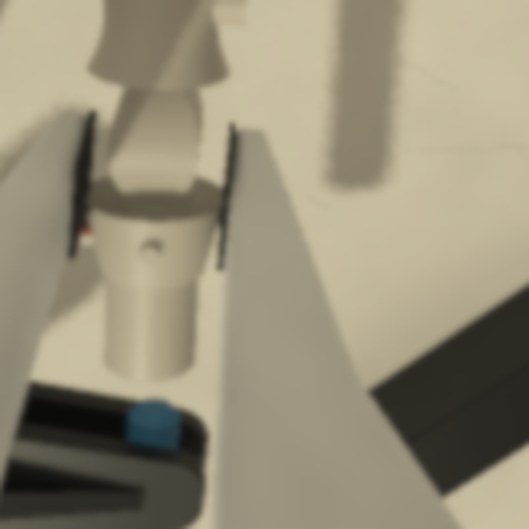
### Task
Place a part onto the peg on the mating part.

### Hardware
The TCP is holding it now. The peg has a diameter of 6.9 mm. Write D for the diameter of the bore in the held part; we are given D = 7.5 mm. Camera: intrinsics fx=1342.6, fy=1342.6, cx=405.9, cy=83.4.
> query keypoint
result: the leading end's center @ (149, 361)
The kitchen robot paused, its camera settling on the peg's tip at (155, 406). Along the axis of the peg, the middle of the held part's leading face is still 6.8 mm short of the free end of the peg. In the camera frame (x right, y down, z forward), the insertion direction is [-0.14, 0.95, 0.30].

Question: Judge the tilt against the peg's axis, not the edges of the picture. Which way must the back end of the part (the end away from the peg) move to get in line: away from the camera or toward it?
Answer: Toward it
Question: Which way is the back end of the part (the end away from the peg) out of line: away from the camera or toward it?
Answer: Away from the camera
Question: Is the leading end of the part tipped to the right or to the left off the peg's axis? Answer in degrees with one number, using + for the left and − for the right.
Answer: -3
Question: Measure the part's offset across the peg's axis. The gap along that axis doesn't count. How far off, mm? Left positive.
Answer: 1.3 mm
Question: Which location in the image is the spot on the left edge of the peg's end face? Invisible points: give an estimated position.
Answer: (138, 405)
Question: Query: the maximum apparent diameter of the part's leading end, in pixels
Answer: 91 px
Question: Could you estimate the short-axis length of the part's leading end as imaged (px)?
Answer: 43 px
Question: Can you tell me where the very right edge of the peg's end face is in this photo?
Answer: (172, 407)
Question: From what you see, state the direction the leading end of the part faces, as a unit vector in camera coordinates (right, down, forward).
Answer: [-0.08, 0.96, 0.28]
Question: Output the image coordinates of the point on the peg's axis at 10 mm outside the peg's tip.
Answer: (161, 340)
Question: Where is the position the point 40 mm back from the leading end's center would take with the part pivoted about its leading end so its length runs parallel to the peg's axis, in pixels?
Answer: (175, 76)
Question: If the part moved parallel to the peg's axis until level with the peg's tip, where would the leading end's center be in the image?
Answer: (145, 405)
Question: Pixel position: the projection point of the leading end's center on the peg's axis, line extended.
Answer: (159, 362)
